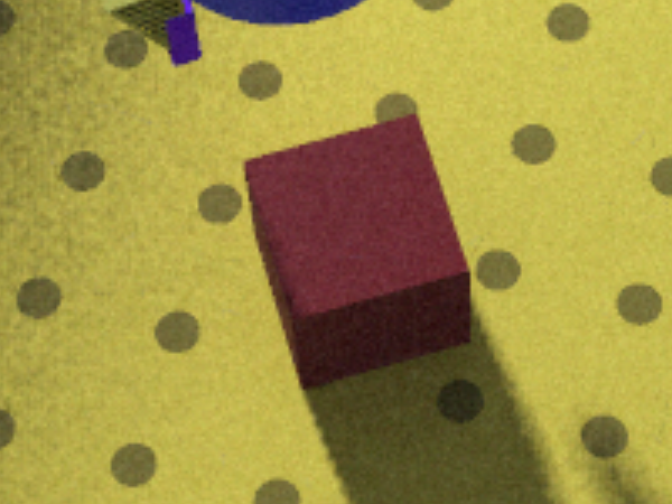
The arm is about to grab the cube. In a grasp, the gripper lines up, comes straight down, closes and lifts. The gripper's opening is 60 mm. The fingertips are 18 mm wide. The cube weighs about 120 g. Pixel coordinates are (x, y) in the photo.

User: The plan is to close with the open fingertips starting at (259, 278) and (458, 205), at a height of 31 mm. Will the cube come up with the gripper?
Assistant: Yes
